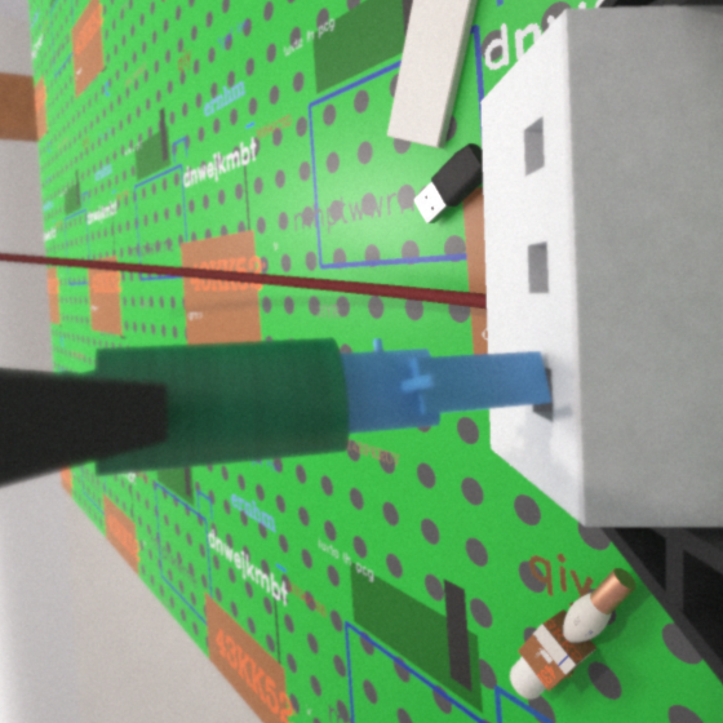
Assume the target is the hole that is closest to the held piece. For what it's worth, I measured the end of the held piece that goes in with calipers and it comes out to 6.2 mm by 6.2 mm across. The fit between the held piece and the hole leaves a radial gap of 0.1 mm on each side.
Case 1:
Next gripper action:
Swing the held piece's back end 3 degrees up in the image and 16 degrees away from the camera, pivoting on its tip. Roll it 14 degrees clockwise, as seen from its back end. Move the held piece 1.5 mm down in the image. Then push it straight in.
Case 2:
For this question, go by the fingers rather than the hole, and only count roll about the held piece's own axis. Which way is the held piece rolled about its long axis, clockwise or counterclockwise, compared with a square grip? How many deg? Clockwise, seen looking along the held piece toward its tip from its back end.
Counterclockwise, 8 degrees
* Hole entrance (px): (541, 391)
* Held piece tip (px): (530, 379)
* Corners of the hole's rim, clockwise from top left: (530, 362), (551, 369), (553, 422), (532, 412)
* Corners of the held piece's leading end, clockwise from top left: (510, 358), (541, 350), (552, 402), (520, 406)
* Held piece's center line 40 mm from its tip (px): (212, 402)
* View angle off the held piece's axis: 53 degrees
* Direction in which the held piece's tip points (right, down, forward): [0.97, -0.01, 0.26]
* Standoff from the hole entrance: 1.4 mm
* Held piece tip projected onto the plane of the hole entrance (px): (541, 379)
